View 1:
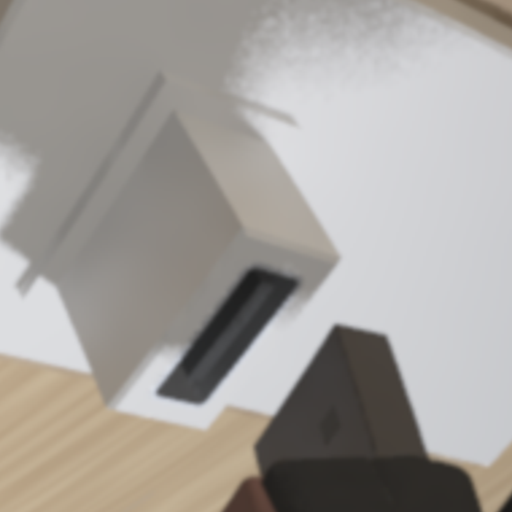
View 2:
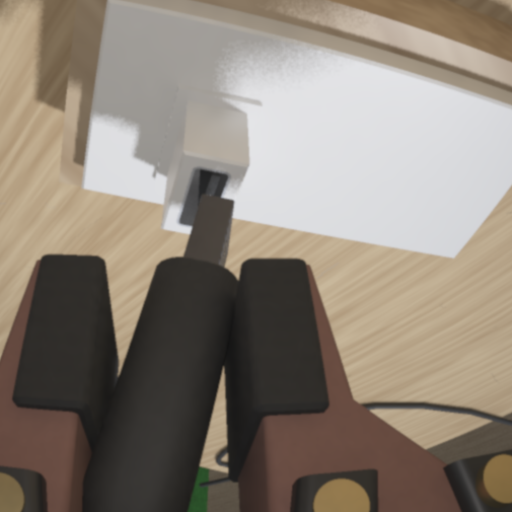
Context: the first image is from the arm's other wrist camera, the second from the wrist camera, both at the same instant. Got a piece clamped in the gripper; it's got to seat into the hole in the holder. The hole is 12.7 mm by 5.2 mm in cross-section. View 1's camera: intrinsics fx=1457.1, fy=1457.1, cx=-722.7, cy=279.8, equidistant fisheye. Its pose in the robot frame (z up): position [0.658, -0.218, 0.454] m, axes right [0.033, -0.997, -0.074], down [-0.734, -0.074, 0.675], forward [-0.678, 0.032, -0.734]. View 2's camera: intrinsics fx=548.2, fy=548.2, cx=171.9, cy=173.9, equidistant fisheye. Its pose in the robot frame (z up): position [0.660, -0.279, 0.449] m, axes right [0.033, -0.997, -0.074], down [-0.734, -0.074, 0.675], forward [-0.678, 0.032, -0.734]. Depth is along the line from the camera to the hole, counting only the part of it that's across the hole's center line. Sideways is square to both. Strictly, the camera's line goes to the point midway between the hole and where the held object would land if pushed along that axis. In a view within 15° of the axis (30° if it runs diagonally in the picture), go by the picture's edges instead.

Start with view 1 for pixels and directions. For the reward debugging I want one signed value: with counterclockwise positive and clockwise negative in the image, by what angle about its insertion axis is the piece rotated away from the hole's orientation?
11.0°
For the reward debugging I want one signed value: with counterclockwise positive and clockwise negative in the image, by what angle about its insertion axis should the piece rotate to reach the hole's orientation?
-11.0°
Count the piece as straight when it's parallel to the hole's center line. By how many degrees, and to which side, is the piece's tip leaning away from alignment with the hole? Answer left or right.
8.5 degrees, right
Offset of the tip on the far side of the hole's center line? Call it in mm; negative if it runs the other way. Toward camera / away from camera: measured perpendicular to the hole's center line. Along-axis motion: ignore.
-1
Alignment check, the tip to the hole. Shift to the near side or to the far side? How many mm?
1 mm to the far side
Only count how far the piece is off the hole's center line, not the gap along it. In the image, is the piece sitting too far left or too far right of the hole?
Right
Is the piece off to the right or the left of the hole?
It's off to the right.
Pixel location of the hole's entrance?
[226, 338]
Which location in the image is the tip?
[318, 390]
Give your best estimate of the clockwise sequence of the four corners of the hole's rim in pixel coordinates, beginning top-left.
[250, 264], [301, 280], [202, 406], [151, 394]
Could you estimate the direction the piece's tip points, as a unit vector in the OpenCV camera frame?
[0.25, -0.68, 0.69]
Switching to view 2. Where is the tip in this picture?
[215, 224]
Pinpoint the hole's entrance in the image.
[202, 200]
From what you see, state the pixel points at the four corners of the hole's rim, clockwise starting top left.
[195, 167], [229, 174], [208, 229], [177, 223]
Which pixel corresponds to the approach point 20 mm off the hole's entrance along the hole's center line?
[197, 307]
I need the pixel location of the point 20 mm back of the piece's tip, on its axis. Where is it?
[181, 349]
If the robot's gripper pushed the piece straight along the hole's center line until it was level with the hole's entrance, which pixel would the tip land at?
[216, 183]
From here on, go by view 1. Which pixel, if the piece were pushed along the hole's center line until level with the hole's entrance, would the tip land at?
[270, 299]
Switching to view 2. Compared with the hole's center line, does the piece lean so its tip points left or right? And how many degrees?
10.2 degrees right
